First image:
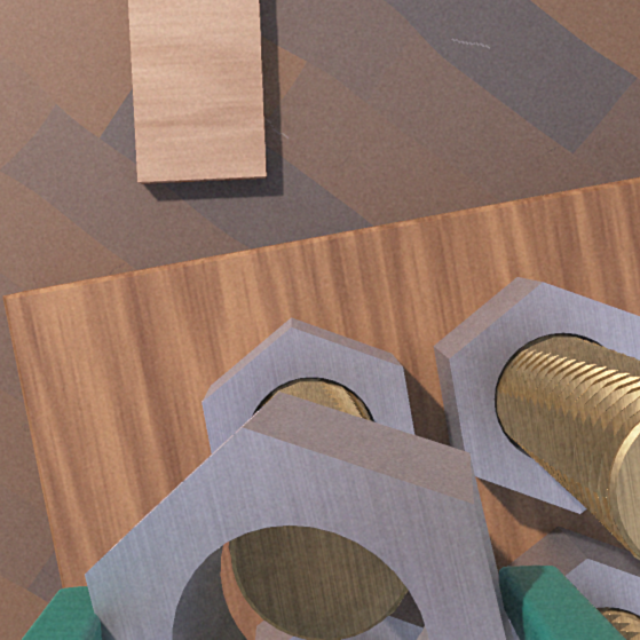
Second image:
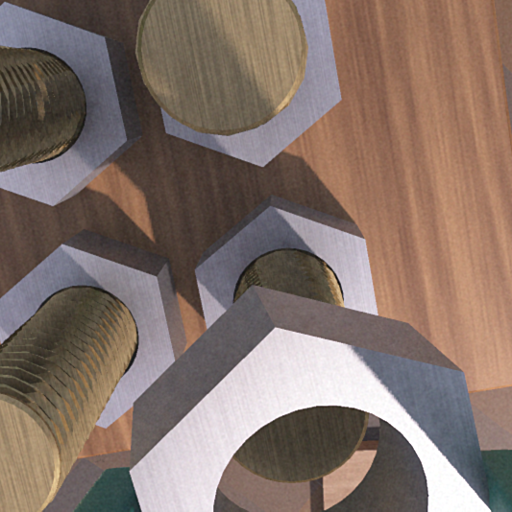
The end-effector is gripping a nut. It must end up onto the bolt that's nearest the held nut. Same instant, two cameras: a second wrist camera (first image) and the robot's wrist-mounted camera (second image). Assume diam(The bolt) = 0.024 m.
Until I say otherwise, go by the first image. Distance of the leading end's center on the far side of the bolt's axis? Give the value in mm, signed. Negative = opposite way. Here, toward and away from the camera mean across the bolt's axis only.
0.0
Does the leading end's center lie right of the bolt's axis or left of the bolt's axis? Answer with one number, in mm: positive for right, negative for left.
0.0
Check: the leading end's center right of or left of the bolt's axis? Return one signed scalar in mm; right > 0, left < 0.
0.0
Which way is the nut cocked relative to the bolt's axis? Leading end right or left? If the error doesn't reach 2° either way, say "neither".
Right
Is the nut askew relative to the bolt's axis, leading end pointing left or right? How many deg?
9° right
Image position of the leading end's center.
[325, 576]
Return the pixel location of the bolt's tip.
[322, 553]
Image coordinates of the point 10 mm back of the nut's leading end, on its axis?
[313, 610]
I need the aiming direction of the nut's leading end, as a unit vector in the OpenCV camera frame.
[0.21, -0.09, 0.97]
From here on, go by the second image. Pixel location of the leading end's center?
[291, 435]
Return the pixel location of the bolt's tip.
[291, 412]
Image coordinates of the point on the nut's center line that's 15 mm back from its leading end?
[313, 486]
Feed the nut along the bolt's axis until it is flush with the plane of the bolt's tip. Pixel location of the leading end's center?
[291, 412]
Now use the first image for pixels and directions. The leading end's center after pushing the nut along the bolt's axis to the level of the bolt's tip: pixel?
[322, 553]
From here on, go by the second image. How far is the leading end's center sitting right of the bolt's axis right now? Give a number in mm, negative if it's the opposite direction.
0.0
